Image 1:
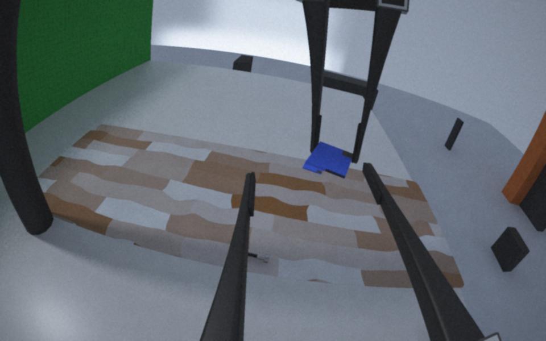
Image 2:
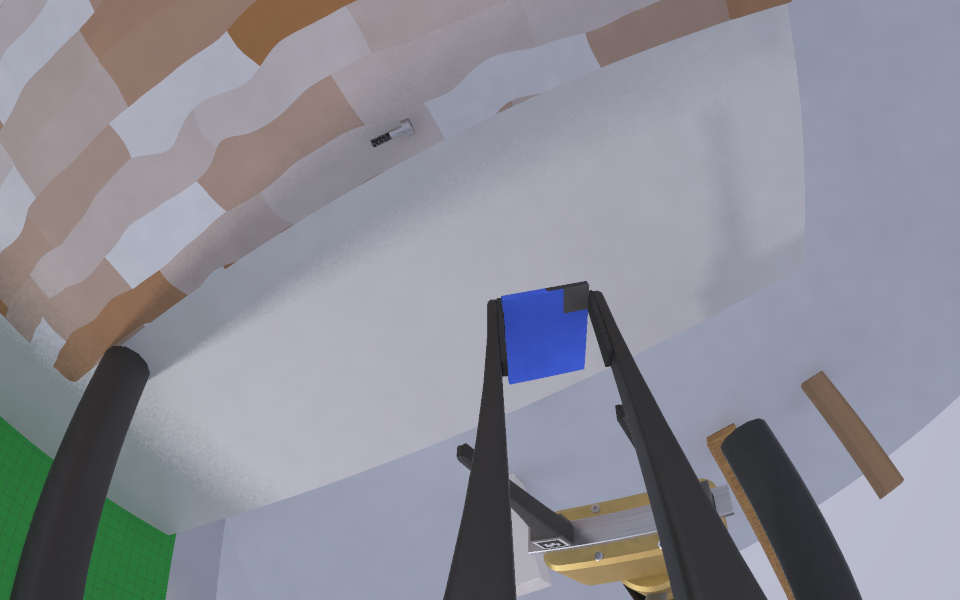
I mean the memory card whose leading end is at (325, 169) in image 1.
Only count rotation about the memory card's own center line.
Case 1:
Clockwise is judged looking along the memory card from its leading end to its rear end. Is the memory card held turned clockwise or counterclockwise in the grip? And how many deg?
clockwise, 9°

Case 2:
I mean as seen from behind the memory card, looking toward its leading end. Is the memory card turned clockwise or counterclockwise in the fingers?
counterclockwise

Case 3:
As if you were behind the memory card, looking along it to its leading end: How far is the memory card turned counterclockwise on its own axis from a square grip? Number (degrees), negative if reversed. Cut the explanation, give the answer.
+9

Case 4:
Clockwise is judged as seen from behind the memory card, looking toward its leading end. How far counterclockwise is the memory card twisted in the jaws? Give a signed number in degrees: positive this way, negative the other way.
+9
